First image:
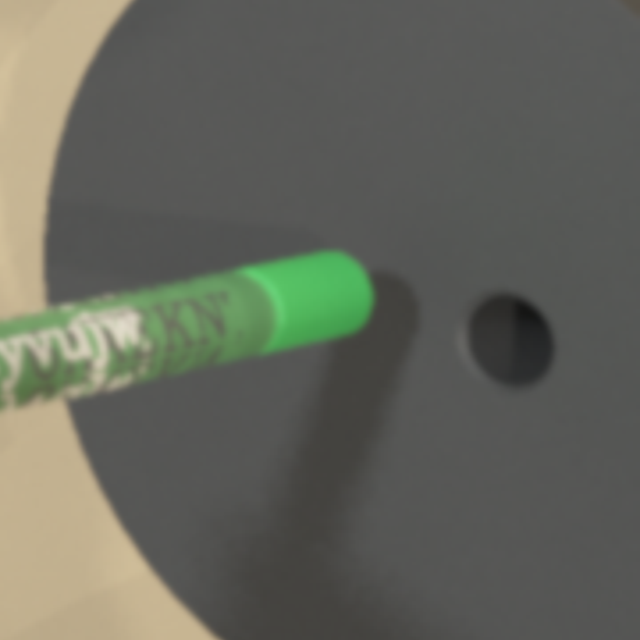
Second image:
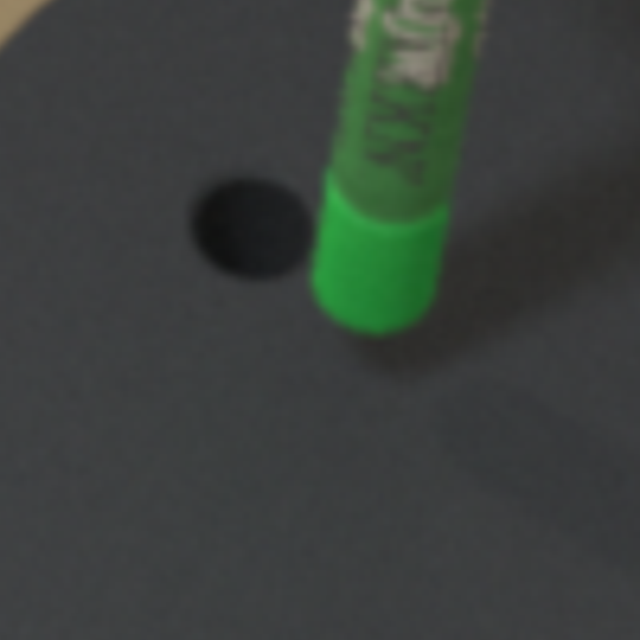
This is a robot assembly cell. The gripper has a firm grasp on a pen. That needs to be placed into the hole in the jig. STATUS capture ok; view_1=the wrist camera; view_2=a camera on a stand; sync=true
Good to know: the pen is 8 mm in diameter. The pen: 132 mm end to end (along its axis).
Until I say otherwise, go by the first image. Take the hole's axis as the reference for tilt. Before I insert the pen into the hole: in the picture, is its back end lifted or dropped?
Dropped

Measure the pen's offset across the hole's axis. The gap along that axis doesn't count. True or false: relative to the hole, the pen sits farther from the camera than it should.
True

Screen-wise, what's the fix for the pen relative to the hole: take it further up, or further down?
Take it further down on the screen.

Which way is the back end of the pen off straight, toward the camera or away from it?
Toward the camera, by 2°.

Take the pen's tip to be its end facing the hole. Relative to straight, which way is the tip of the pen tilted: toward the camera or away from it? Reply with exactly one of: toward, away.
away
